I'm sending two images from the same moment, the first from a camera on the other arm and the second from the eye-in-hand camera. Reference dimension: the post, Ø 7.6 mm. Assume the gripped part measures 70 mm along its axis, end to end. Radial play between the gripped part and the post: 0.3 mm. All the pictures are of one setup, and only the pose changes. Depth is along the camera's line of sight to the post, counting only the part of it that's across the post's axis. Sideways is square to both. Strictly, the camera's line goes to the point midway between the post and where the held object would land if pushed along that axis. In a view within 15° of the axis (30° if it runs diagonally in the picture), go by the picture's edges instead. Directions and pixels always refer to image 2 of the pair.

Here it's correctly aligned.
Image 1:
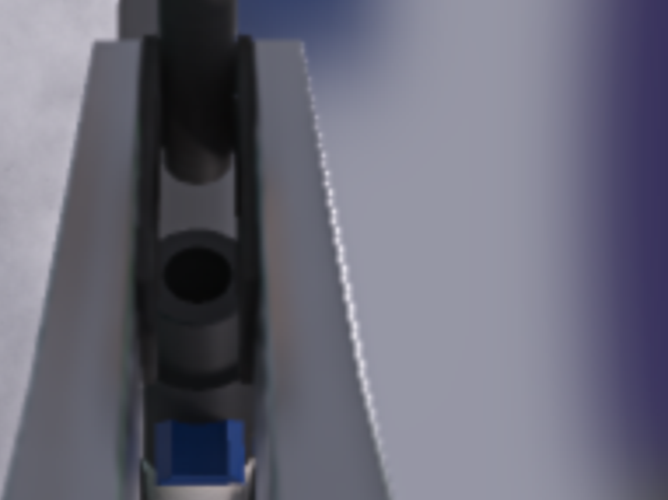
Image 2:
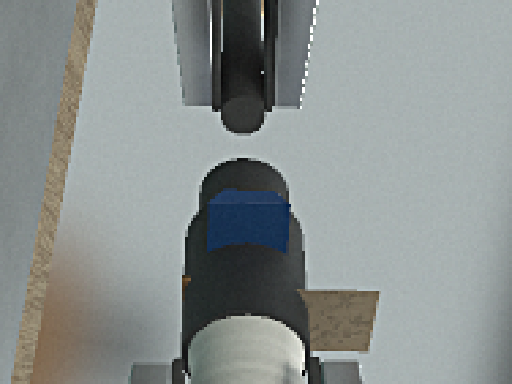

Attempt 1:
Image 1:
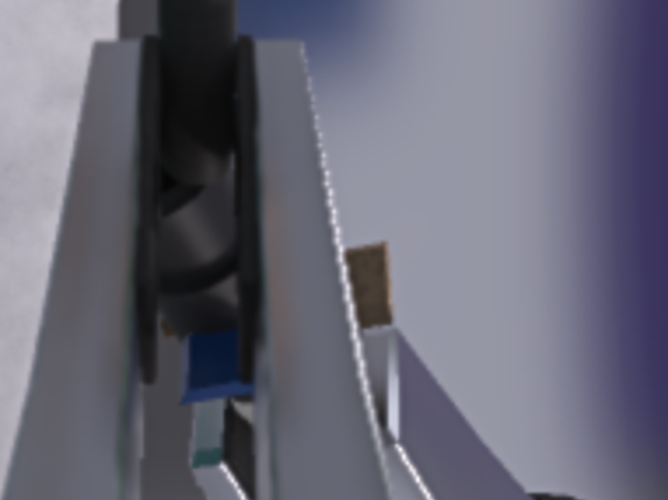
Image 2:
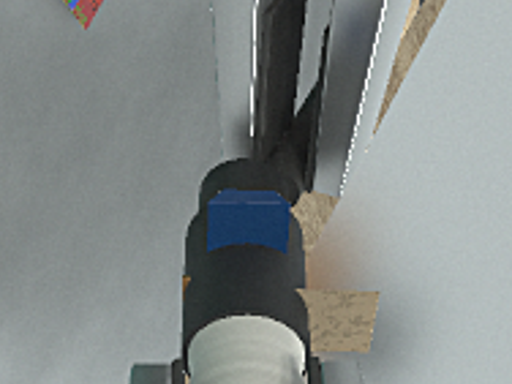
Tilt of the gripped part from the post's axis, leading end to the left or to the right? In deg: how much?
Left, 20 deg
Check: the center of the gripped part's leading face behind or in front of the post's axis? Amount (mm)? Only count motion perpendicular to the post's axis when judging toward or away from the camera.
Behind, 2.3 mm
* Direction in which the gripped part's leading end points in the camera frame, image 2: [-0.03, -0.77, 0.64]

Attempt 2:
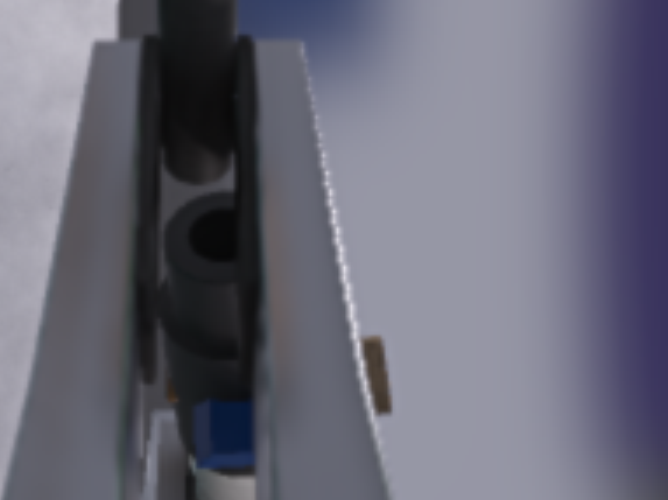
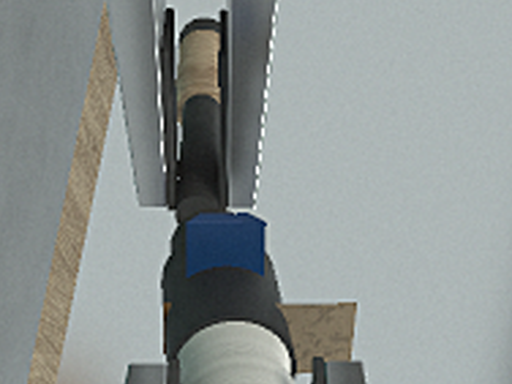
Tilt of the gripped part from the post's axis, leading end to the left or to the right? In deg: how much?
Left, 5 deg
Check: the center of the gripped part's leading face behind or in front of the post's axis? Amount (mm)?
In front, 1.5 mm
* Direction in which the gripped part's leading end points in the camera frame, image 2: [-0.13, -0.62, 0.78]

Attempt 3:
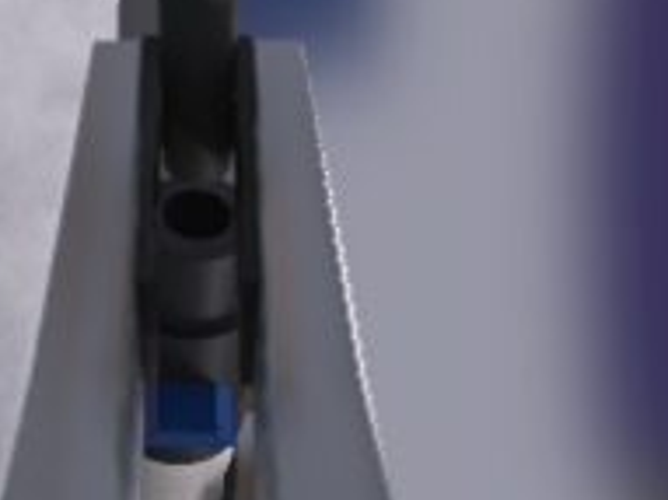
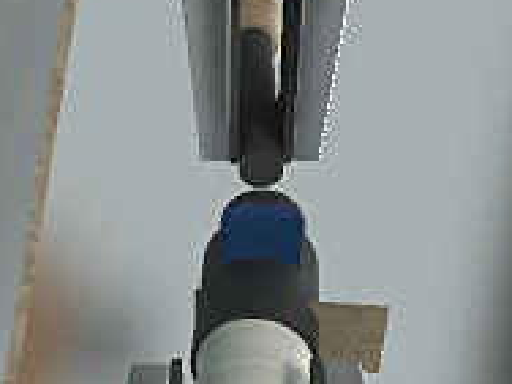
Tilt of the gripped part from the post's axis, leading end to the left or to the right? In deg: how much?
Right, 4 deg
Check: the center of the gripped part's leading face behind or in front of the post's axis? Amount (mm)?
Behind, 2.0 mm
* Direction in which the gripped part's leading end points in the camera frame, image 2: [0.02, -0.68, 0.73]

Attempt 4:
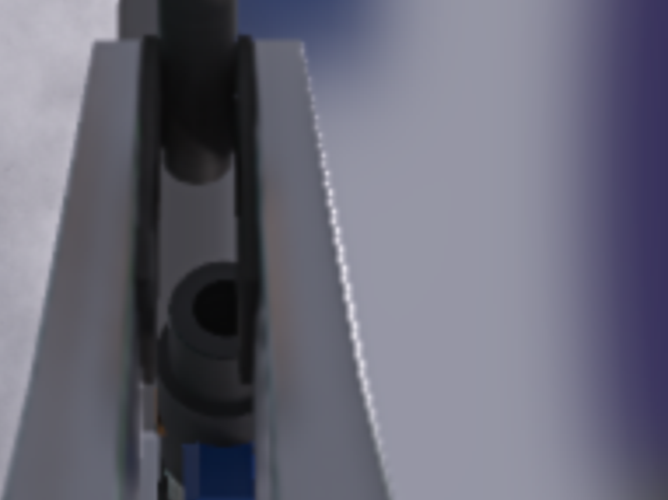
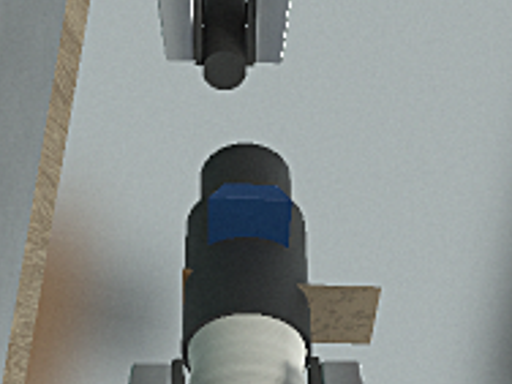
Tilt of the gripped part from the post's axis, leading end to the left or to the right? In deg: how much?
0 deg
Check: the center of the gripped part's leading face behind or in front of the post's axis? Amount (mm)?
Behind, 0.2 mm
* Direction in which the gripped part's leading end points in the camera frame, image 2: [-0.03, -0.81, 0.58]
